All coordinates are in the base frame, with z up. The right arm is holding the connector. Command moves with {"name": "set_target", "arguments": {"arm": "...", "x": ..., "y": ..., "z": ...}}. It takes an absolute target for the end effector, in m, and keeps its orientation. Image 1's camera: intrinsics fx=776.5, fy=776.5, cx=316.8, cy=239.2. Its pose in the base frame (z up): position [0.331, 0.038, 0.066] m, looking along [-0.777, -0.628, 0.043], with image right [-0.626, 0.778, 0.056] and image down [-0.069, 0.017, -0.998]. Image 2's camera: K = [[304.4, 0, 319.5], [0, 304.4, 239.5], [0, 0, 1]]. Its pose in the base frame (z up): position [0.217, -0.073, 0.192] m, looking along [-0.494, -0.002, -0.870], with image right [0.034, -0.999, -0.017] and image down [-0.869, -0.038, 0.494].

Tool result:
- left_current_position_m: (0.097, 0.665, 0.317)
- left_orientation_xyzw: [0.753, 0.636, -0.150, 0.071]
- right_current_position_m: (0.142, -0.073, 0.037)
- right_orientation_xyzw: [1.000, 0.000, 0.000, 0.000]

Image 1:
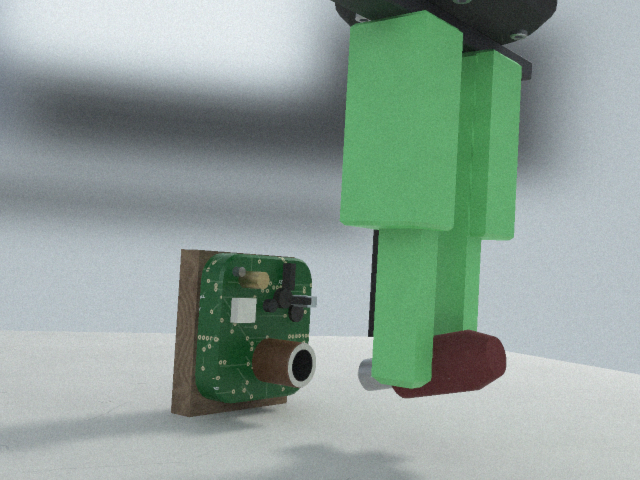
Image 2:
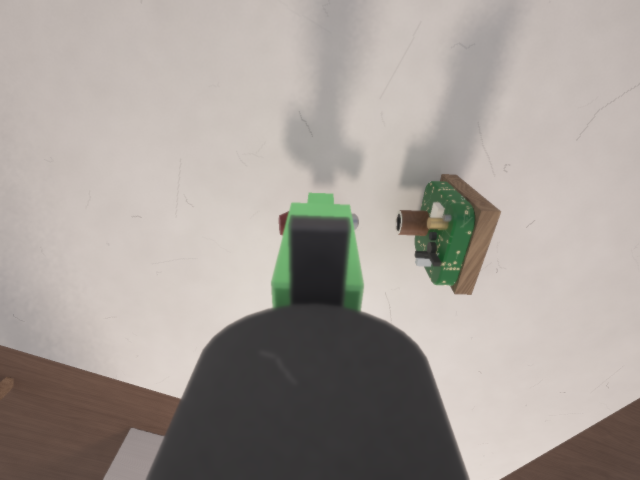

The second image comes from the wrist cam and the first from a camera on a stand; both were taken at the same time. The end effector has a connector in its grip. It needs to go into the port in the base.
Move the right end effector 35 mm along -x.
{"name": "set_target", "arguments": {"arm": "right", "x": 0.107, "y": -0.073, "z": 0.037}}
